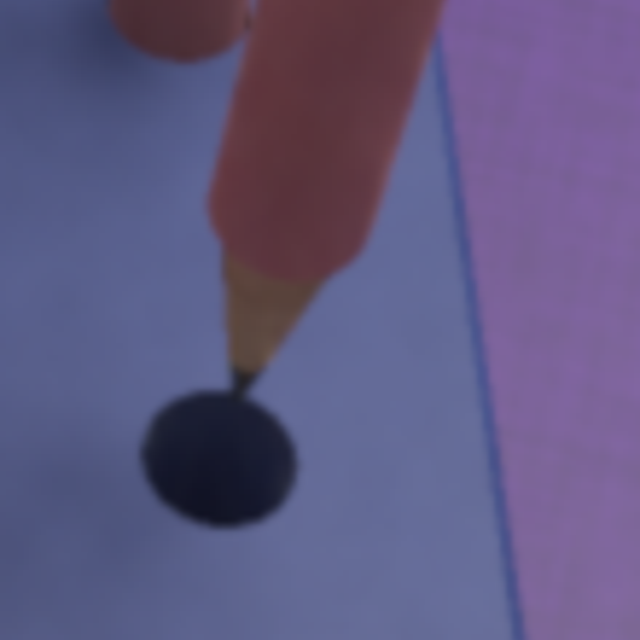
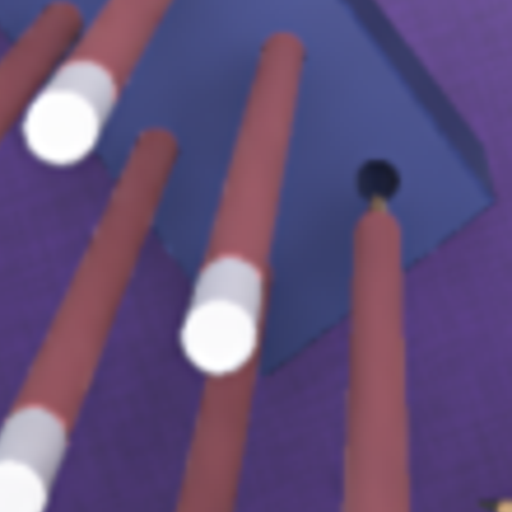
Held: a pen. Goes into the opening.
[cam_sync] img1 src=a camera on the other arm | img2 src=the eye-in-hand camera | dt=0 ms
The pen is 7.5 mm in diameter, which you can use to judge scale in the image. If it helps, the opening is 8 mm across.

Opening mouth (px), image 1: x=219, y=458
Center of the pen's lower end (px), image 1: x=237, y=394
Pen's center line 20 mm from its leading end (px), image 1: x=301, y=169
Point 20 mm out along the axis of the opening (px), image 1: x=278, y=248
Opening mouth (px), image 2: x=377, y=181
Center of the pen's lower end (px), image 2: x=377, y=195
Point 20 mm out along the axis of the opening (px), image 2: x=377, y=226
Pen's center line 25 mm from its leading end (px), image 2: x=377, y=256
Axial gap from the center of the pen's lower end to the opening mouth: 6.5 mm
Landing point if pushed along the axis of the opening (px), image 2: x=377, y=180
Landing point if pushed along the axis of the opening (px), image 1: x=219, y=458
